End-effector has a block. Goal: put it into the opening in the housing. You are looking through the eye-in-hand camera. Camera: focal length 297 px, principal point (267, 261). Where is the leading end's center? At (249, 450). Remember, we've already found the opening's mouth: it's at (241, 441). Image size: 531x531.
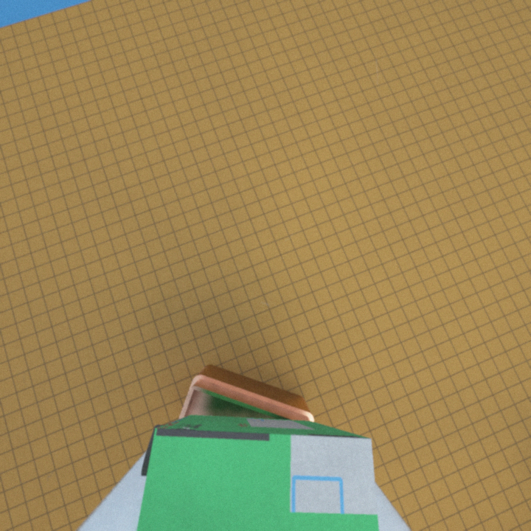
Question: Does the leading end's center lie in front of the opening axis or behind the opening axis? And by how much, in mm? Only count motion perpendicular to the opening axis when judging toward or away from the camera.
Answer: 0 mm
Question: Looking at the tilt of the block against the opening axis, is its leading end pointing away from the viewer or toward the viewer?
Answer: Away
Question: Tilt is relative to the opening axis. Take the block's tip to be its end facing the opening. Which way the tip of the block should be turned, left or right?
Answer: It should be turned to the right.
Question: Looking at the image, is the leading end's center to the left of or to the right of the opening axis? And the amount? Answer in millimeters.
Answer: 4 mm right
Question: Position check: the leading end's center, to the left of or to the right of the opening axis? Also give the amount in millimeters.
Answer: 4 mm right
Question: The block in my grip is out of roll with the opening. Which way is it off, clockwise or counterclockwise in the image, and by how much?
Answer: Counterclockwise, by 15°.
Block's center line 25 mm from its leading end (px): (252, 461)
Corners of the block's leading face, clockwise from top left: (190, 414), (310, 420), (310, 488), (181, 484)
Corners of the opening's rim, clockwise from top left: (193, 389), (311, 430), (292, 496), (171, 453)
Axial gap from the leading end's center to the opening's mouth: 7 mm
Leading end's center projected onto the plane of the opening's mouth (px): (249, 443)
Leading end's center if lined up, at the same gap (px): (240, 448)
